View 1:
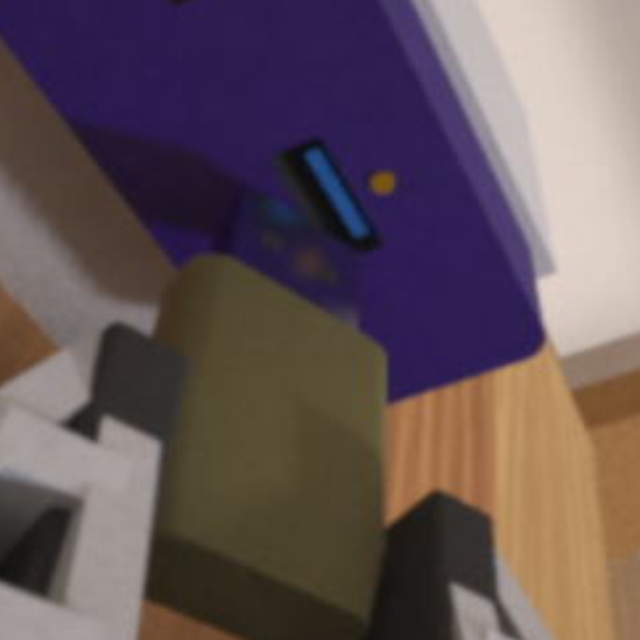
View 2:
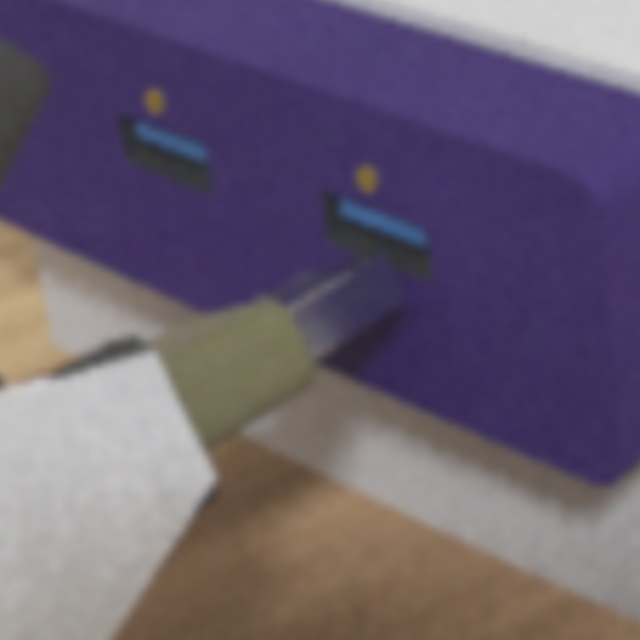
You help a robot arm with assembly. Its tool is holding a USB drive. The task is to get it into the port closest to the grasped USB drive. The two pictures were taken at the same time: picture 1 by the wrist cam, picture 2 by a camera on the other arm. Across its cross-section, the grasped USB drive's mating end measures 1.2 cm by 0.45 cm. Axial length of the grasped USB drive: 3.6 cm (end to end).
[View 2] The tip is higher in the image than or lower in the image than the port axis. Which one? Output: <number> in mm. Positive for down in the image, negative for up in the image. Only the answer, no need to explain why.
2.6
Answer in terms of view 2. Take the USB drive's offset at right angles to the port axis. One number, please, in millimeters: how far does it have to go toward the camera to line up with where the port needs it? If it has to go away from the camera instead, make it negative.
+2.1 mm
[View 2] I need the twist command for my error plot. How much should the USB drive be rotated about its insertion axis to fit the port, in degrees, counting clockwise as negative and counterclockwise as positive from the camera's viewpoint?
-27°
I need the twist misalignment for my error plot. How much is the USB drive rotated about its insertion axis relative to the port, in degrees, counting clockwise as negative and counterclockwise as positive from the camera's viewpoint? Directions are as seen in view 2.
27°
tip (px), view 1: (290, 234)
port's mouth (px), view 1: (327, 203)
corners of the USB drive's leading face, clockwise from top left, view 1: (245, 180), (362, 252), (332, 284), (216, 216)
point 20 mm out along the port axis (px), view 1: (313, 359)
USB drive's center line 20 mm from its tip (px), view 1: (267, 400)
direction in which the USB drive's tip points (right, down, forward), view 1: [0.02, -0.64, 0.77]
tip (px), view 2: (355, 286)
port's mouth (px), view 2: (376, 236)
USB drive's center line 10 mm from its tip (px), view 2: (265, 340)
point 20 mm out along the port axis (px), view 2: (193, 344)
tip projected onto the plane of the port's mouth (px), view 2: (379, 271)
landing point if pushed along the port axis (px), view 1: (293, 215)
